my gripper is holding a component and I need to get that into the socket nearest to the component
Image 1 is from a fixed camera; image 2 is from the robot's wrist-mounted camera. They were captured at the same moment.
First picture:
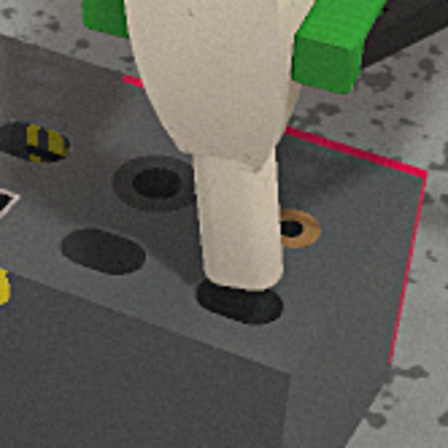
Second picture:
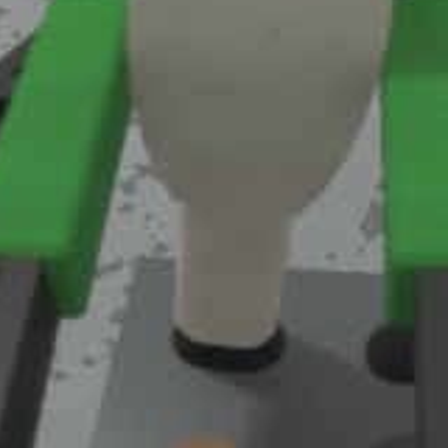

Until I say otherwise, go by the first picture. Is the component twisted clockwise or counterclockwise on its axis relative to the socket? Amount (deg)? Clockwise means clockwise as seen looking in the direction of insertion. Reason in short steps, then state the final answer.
Across its leading end, its midline runs from (208, 266) to (279, 278)
Matched to the socket, that would run from (209, 264) to (278, 280)
So it's rolled about 4° counterclockwise
Answer: counterclockwise, 4 degrees
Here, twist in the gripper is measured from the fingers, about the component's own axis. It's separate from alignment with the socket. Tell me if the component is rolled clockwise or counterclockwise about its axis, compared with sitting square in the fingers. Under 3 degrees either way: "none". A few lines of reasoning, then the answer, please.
Across its leading end, its midline runs from (208, 266) to (279, 278)
Square in the fingers, that would run from (208, 266) to (279, 278)
So it's rolled about 0°
Answer: none
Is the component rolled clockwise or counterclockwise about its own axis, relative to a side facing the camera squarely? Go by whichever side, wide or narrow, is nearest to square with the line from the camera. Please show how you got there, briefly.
Across its leading end, its midline runs from (208, 266) to (279, 278)
Square to the camera, that would run from (205, 276) to (281, 268)
So it's rolled about 24° clockwise
Answer: clockwise
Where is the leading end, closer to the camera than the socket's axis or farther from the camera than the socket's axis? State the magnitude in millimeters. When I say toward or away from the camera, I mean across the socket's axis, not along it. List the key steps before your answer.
The first picture: leading end at (243, 272), socket at (239, 297)
The second picture: leading end at (225, 320), socket at (229, 338)
Let g be the gap along the axis, d the offset away from the first picture's camera, and s the offset to the right in the first picture
s ≈ 0.2 mm
In the first picture it looks 3.2 mm out along the axis: 0.76 g + 0.65 d = 3.2
In the second picture it looks 1.8 mm out along the axis: 0.57 g - 0.82 d - 0.07 s = 1.8
Solving: g = 3.8 mm, d = 0.4 mm
Answer: farther, 0.4 mm
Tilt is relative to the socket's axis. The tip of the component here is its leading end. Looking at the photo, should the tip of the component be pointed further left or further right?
It should be pointed further left.
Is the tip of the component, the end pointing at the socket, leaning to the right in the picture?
Yes
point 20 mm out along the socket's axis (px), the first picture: (252, 172)
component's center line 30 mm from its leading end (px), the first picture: (226, 72)
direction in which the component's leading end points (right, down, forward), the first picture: [0.14, 0.68, 0.72]
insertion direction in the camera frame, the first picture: [0.00, 0.66, 0.75]
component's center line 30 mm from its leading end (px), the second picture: (249, 96)
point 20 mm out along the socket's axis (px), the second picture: (210, 211)
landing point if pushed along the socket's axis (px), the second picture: (228, 342)
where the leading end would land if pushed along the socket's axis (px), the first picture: (241, 295)
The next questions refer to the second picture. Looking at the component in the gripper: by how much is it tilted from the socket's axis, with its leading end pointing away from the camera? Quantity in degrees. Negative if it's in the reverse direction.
0
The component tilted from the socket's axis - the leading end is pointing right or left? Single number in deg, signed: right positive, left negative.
-9
